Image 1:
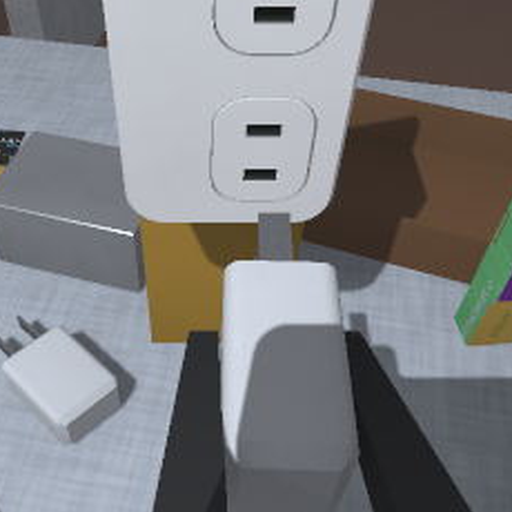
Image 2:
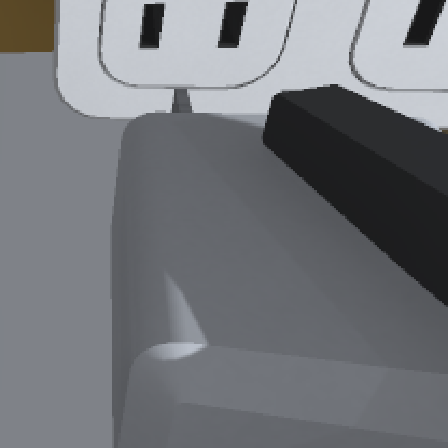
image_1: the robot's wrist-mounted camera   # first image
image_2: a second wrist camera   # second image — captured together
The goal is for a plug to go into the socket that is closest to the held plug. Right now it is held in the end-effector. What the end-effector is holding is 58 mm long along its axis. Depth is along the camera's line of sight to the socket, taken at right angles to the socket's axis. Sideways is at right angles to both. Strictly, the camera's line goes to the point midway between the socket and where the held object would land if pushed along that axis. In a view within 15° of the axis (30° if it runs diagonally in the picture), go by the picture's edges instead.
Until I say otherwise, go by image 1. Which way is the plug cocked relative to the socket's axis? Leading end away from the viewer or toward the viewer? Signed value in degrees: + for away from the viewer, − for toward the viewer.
1
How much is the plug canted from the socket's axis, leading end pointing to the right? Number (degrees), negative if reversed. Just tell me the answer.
2
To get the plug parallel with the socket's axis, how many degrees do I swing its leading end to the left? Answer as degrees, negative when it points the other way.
2
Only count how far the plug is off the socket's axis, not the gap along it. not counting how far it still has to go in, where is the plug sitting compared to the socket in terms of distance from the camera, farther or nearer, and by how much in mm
nearer, 2.2 mm
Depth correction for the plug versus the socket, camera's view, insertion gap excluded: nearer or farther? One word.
farther
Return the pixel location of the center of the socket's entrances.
(261, 153)
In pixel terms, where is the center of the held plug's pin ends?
(270, 237)
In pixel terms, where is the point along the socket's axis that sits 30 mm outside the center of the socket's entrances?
(269, 243)
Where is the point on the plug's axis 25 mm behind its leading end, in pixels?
(275, 332)
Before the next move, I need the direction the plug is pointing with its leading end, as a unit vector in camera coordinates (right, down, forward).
[0.04, -0.79, 0.61]
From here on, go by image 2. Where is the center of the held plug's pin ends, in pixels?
(228, 109)
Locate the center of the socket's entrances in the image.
(191, 25)
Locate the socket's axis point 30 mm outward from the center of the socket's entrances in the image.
(209, 106)
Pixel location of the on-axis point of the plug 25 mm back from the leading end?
(263, 213)
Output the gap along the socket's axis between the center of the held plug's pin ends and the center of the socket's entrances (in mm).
30.6
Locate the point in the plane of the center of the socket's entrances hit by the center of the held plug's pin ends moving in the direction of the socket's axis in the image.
(205, 25)
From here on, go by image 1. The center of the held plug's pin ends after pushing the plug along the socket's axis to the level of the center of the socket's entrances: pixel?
(262, 146)
